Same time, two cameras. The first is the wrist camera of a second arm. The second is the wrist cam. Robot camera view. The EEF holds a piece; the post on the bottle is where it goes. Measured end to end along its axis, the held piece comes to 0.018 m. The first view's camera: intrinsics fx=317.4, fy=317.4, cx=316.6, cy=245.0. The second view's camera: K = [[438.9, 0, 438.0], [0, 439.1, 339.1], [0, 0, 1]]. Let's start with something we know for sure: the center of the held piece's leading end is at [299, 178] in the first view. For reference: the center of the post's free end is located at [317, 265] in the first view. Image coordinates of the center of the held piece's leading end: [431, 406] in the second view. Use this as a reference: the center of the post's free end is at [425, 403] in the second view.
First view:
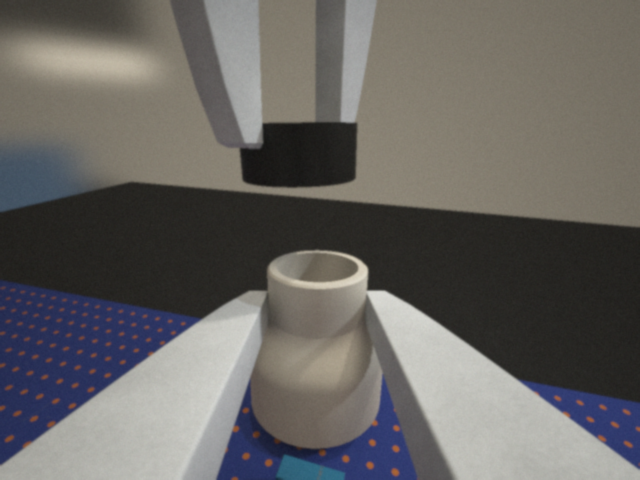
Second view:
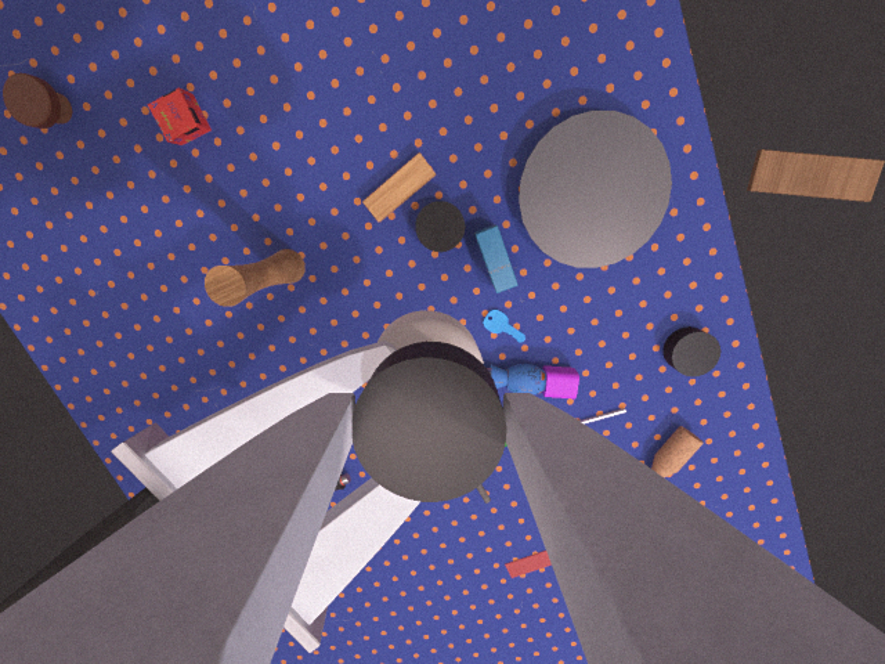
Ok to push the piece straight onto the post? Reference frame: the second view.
No. Tilt the piece's tail end 3° right, pivoting on its leading end. Shift the piece 2 mm left and 10 mm farther from the camera. Then push it straight on.
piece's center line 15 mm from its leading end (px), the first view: [298, 134]
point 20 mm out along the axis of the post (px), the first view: [318, 211]
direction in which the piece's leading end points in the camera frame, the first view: [0.01, 0.94, 0.34]
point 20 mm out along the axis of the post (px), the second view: [424, 424]
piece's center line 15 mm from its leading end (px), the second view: [429, 427]
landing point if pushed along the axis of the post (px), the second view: [431, 376]
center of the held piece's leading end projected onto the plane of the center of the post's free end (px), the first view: [299, 258]
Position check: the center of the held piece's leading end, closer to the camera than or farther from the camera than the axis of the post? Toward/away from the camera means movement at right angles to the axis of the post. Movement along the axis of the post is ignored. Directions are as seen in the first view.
farther
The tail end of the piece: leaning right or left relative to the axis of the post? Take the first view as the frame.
left
